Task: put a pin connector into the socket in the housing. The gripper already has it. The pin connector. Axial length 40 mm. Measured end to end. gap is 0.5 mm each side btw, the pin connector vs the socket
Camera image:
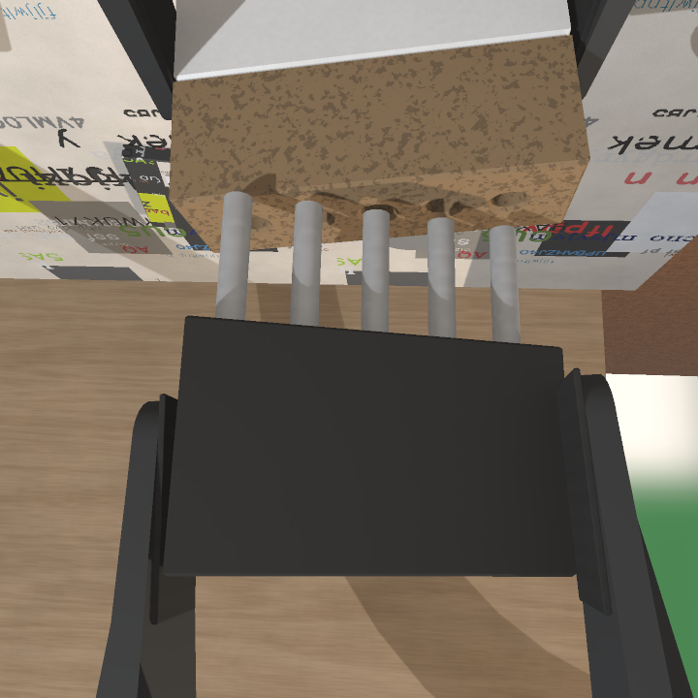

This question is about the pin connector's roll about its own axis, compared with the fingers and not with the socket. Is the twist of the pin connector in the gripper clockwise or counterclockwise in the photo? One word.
clockwise
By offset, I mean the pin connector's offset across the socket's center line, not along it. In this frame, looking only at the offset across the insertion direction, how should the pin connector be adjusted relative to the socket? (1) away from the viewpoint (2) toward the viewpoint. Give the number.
1
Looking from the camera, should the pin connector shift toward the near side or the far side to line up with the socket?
Far side
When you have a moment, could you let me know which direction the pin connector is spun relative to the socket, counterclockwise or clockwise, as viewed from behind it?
Clockwise
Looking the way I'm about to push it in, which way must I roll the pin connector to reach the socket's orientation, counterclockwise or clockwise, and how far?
Counterclockwise, 20°.
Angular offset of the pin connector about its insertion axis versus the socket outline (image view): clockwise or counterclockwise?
clockwise
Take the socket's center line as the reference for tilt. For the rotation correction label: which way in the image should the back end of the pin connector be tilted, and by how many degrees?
Right, 3°
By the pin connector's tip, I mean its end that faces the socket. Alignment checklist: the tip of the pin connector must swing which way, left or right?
left
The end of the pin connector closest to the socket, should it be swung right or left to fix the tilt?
It should be swung left.
